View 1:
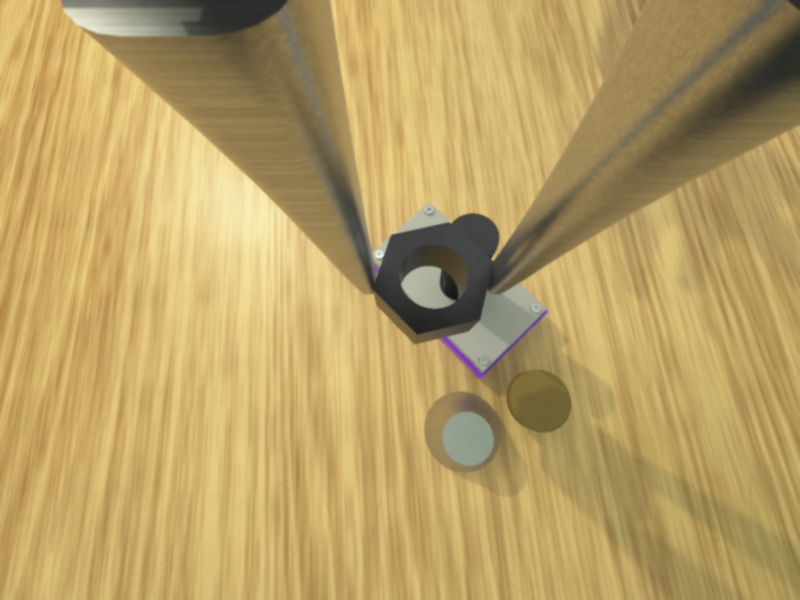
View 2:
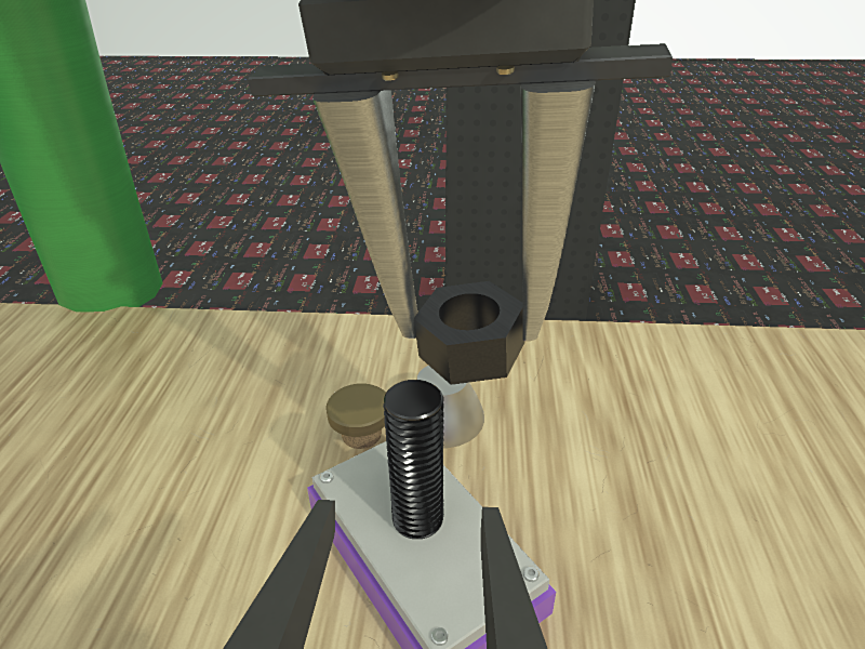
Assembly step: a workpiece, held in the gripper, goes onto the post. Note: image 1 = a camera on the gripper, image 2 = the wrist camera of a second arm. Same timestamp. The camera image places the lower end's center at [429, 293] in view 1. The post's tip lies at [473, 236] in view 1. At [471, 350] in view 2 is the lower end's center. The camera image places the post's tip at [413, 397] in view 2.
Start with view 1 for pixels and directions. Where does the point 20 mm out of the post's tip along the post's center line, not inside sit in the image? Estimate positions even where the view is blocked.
[480, 213]
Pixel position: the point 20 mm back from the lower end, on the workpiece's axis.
[433, 275]
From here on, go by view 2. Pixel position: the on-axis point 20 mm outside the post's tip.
[411, 357]
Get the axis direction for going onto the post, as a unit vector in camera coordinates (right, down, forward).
[0.01, 0.82, 0.58]
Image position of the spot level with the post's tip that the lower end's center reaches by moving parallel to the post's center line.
[471, 359]
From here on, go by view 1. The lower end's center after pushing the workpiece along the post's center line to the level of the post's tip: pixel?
[428, 296]
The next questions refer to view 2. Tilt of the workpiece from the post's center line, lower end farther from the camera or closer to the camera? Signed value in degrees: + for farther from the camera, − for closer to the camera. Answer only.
3
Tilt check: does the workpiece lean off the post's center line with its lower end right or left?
Right
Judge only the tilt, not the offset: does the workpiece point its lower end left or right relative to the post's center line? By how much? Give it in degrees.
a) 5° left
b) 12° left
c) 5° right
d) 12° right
c
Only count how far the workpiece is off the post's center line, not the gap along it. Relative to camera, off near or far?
Far
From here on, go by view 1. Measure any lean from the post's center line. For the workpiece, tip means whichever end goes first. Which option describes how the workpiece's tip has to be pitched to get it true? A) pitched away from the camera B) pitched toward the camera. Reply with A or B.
A
